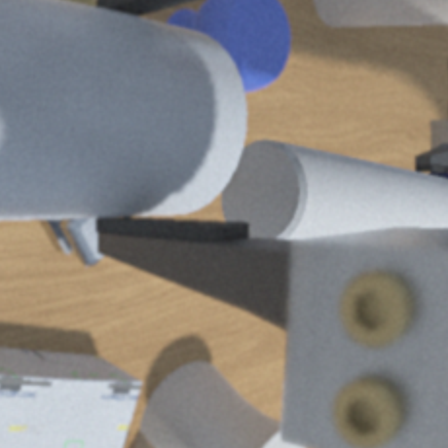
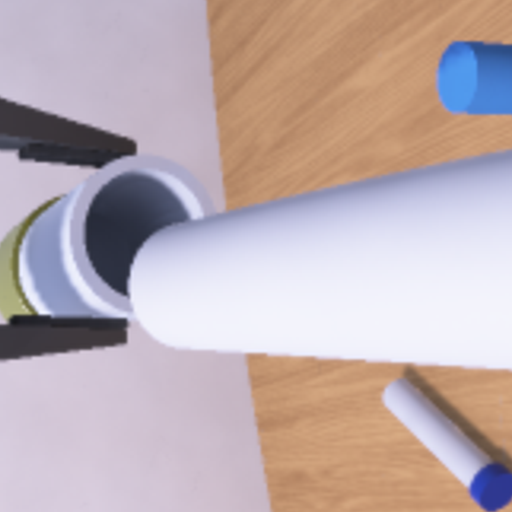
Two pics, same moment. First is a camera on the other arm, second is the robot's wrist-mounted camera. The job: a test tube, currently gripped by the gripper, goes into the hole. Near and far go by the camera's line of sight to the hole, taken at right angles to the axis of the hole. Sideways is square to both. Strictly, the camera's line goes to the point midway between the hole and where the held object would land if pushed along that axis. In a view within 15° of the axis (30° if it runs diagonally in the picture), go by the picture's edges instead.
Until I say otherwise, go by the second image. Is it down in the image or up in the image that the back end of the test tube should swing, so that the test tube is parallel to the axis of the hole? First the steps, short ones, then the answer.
Leading end at (185, 285)
50 mm back along its center line: (357, 271)
If it were straight, that would be at (350, 243)
The difference has a component of 27.8 px down in the image
At about 9.48 px/mm, that's 27.8 / 9.48 = 2.9 mm
Its back end leans asin(2.9 / 50) = 3° that way, so its leading end points up in the image
Final answer: Up

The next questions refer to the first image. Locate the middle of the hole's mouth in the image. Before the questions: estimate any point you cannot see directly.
(174, 121)

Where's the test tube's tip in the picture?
(258, 193)

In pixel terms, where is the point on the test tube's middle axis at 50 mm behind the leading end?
(382, 204)

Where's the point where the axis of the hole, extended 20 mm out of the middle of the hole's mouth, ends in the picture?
(258, 131)

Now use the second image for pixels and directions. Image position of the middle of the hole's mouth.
(146, 234)

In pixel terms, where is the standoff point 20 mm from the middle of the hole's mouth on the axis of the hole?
(187, 215)

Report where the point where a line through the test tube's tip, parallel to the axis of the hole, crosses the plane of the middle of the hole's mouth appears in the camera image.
(144, 296)

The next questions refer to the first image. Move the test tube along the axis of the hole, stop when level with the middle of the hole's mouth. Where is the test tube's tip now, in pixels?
(174, 193)

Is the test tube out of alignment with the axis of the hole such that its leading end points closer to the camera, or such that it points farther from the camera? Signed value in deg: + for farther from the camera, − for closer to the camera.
-1

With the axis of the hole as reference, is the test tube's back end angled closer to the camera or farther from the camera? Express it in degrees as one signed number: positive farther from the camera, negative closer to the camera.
+1
